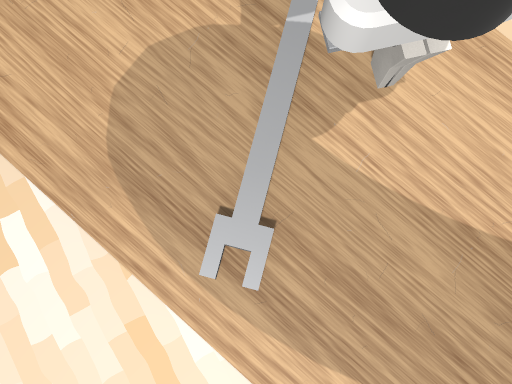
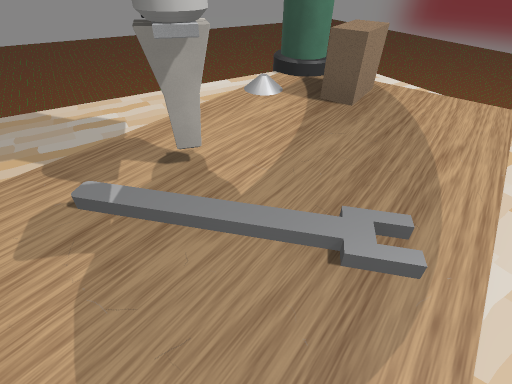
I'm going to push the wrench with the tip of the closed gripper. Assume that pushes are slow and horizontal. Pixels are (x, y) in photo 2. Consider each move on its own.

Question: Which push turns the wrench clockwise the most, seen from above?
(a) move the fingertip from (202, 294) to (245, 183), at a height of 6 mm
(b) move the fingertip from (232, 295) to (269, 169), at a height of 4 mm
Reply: (a)

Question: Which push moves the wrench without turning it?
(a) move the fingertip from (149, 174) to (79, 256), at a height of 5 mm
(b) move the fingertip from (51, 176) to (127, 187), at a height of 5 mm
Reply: (b)

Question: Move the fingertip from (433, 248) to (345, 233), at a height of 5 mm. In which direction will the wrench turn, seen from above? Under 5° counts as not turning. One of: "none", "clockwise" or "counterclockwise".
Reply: none

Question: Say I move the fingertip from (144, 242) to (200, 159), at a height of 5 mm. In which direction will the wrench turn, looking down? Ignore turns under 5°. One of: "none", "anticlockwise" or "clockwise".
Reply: clockwise

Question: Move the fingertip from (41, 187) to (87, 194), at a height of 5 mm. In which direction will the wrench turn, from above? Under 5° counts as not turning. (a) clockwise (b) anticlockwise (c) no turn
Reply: c

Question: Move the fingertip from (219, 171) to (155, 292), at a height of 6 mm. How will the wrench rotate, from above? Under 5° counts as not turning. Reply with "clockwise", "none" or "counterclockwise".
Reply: counterclockwise

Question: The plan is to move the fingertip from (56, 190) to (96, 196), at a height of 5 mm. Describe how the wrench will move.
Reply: It slides along with almost no turn.

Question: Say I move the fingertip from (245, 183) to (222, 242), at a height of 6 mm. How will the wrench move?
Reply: It slides, and turns counterclockwise by about 20° (seen from above).

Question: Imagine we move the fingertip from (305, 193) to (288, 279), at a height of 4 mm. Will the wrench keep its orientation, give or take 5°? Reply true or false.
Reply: false

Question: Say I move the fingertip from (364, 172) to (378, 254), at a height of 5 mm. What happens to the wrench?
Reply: It slides, and turns clockwise by about 20° (seen from above).

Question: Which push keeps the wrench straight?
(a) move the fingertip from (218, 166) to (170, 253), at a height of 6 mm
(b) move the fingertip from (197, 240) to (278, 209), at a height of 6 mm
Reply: (b)
